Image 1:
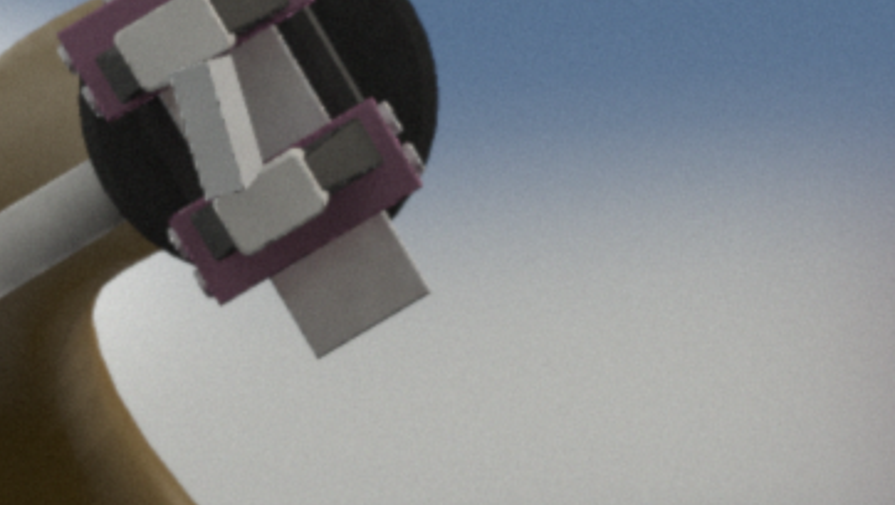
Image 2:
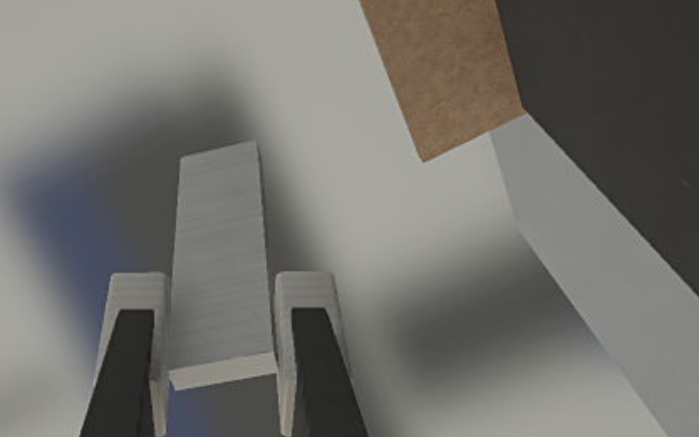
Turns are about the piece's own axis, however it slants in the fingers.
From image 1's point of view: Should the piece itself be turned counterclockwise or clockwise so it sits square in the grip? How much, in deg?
Counterclockwise, 15°
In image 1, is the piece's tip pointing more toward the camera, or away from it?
Toward
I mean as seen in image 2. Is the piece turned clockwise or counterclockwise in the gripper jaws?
Counterclockwise
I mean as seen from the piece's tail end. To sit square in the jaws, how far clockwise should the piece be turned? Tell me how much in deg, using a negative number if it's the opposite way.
15
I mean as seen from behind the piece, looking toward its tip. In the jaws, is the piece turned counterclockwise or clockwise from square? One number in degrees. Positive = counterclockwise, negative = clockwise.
15
